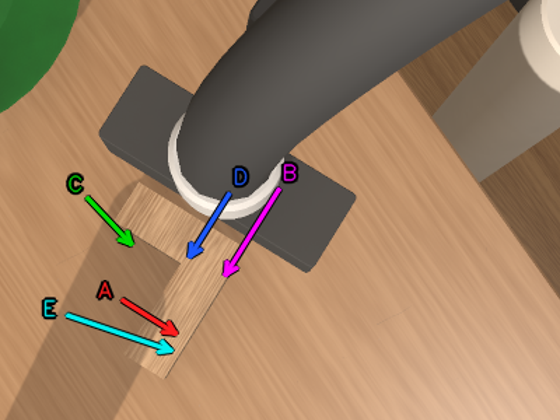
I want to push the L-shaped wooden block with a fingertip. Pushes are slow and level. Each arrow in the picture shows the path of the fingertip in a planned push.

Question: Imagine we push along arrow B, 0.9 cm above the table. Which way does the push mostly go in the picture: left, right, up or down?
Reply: down

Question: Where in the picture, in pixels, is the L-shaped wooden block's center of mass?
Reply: (177, 275)

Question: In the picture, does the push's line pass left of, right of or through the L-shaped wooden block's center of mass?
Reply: Right of it

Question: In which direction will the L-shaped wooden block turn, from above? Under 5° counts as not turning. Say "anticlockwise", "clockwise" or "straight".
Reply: clockwise
